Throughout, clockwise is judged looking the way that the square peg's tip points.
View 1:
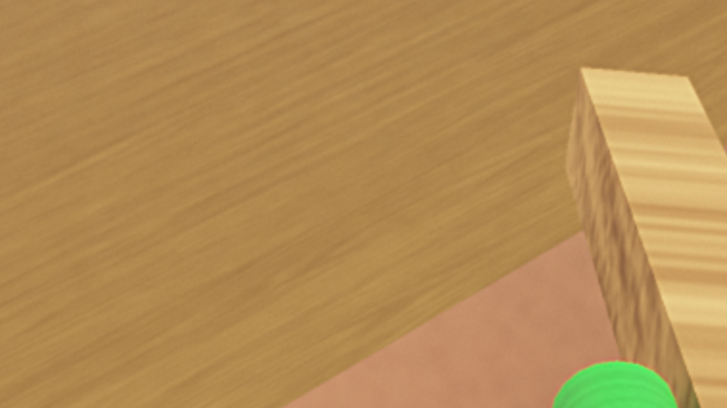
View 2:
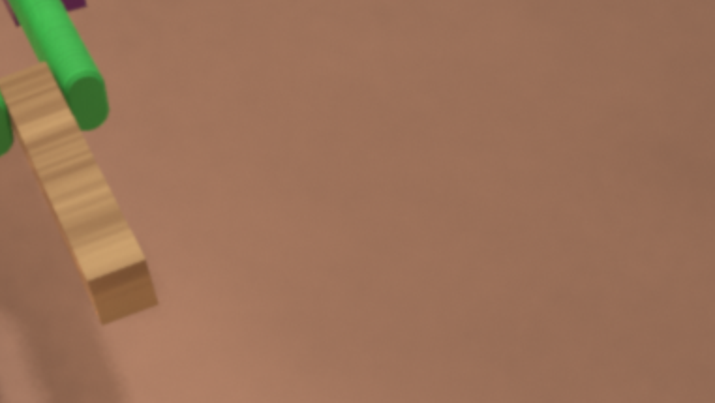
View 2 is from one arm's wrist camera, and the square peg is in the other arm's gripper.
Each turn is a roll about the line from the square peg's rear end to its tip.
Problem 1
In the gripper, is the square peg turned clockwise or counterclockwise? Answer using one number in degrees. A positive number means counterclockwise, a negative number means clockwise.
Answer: -5
